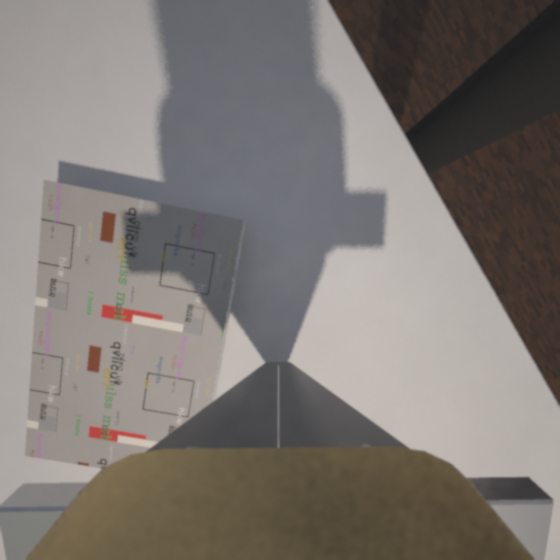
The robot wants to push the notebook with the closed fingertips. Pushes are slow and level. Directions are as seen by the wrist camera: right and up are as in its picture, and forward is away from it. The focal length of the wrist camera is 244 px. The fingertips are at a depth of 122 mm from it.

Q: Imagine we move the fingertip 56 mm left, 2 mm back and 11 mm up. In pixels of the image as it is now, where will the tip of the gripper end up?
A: (164, 351)

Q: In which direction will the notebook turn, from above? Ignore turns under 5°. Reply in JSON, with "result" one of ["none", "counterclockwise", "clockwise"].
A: {"result": "none"}
